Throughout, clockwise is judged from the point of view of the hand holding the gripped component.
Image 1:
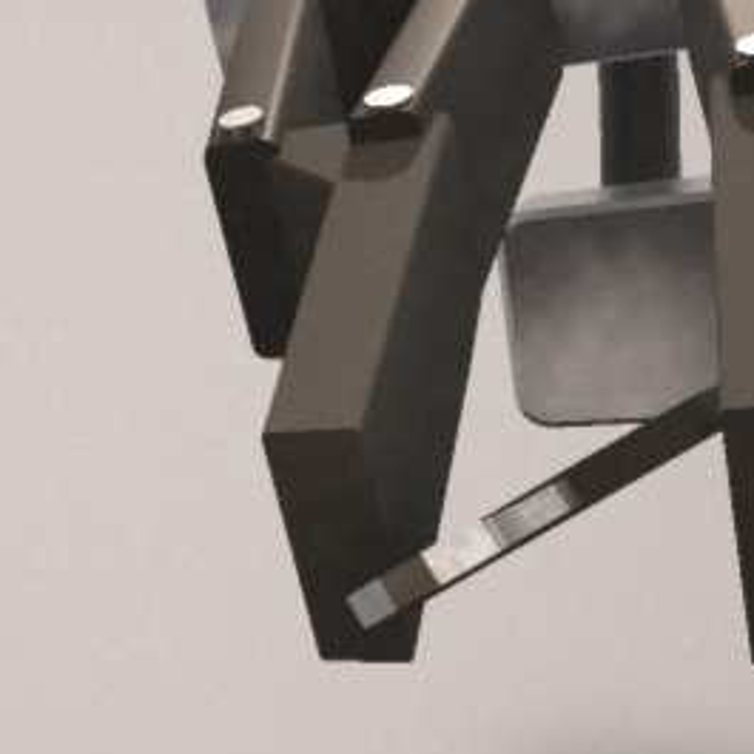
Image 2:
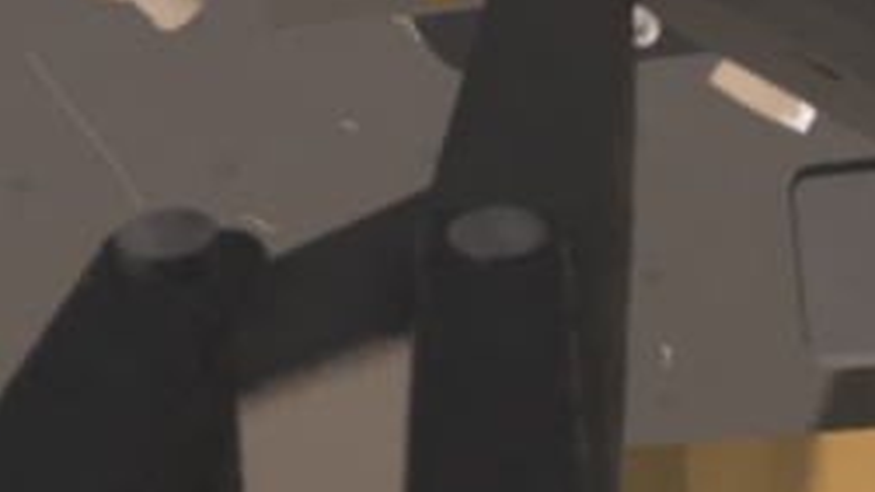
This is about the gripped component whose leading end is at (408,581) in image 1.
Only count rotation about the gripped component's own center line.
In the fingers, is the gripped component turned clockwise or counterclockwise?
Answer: Clockwise
